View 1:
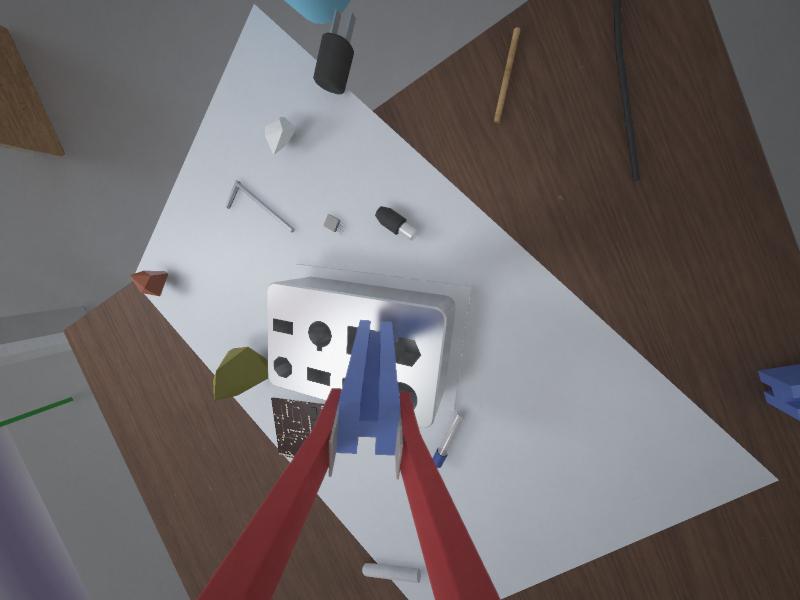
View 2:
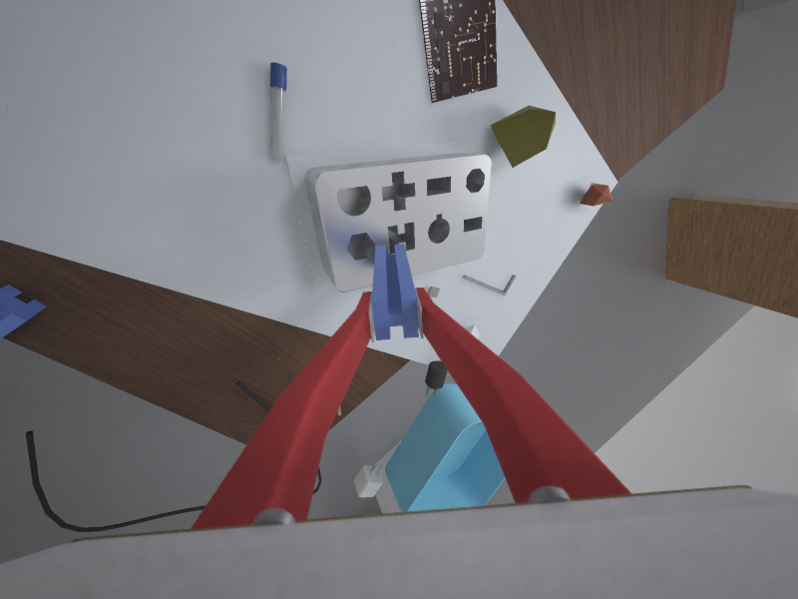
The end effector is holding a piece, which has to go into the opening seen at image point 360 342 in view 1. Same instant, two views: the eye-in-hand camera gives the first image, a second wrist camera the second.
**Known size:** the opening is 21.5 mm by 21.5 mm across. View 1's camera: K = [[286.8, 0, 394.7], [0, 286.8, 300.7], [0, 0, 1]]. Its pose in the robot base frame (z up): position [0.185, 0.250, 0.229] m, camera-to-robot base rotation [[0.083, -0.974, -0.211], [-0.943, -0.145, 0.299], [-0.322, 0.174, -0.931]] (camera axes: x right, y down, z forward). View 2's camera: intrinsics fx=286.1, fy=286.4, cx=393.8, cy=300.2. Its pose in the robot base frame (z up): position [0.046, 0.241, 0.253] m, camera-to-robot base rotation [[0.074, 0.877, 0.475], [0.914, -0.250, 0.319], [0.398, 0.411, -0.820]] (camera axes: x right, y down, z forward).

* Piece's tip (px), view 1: (374, 335)
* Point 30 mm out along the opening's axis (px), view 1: (339, 357)
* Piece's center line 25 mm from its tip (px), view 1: (373, 351)
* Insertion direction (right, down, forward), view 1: [0.32, -0.17, 0.93]
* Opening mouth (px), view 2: (401, 238)
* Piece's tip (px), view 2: (390, 258)
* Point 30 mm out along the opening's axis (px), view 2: (419, 248)
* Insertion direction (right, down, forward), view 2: [-0.40, -0.41, 0.82]
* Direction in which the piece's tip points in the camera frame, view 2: [-0.04, -0.45, 0.89]
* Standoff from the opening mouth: 9.1 mm
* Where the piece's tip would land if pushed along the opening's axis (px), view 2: (386, 255)
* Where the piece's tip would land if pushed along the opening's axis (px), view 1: (379, 332)
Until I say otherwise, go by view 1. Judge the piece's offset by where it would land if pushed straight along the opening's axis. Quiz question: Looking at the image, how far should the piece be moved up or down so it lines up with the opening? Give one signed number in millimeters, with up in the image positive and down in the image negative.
-9.4 mm
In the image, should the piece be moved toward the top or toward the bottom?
Bottom
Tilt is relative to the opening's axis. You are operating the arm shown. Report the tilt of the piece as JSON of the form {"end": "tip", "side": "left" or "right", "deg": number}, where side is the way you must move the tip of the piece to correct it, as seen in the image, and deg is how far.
{"end": "tip", "side": "right", "deg": 21}
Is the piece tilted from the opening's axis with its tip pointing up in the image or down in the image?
Up
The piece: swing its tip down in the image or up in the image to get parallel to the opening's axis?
Down
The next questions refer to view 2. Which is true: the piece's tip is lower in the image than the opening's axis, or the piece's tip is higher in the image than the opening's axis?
Lower
